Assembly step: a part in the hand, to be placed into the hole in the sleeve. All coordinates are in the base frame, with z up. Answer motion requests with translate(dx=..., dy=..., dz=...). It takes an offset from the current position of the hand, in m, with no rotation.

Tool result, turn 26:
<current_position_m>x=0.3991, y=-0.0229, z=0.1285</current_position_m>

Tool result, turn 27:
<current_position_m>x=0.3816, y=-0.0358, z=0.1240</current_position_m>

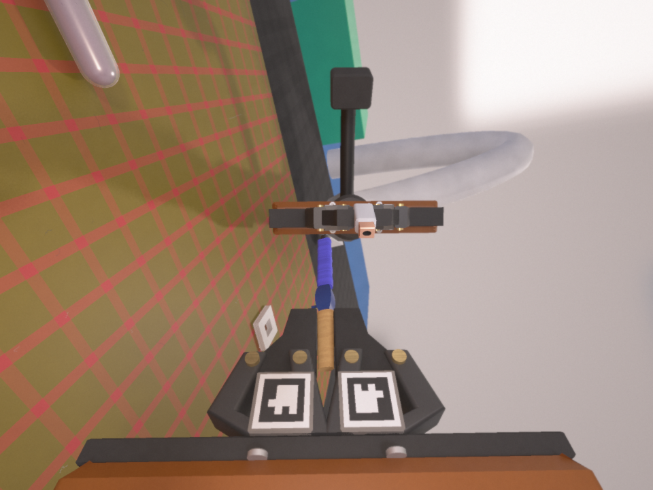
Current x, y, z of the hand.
x=0.3816, y=-0.0358, z=0.1240
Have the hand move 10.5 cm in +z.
translate(dx=0.0000, dy=0.0000, dz=0.1050)
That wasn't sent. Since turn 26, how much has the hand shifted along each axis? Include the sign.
x=-0.0175, y=-0.0129, z=-0.0045
